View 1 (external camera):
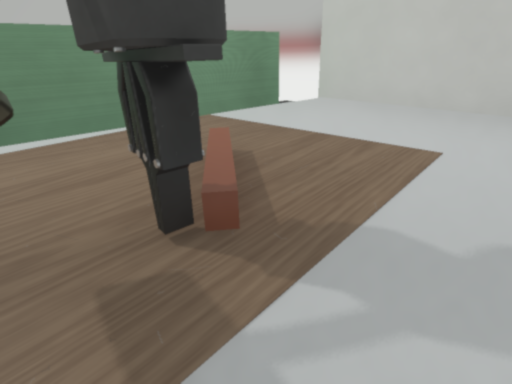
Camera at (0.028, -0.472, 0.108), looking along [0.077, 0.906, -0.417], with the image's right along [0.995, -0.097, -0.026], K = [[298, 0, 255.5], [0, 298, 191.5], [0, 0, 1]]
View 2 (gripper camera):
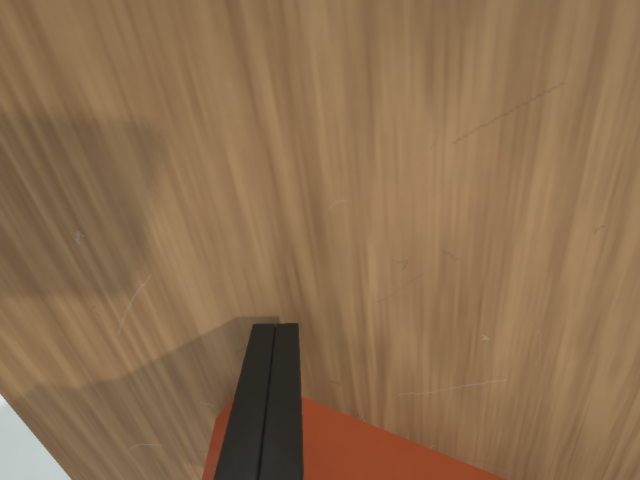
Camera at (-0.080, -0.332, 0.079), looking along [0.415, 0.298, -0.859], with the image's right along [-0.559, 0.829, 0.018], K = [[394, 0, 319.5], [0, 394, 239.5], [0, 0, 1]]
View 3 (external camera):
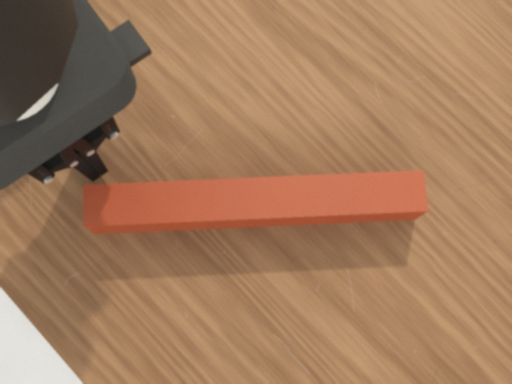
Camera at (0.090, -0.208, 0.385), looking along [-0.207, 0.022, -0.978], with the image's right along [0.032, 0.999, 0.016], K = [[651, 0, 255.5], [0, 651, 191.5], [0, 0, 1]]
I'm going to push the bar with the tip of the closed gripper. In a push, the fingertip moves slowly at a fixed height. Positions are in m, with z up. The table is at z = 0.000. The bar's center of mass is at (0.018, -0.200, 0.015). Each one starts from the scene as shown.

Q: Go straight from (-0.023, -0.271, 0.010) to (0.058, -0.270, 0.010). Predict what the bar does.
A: It slides, and turns counterclockwise by about 30° (seen from above).

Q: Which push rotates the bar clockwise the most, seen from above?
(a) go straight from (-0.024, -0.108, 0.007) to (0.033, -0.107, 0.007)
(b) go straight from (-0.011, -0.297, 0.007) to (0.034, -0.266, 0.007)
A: (a)

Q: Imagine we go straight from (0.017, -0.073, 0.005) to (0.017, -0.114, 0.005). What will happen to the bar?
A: It slides along with almost no turn.
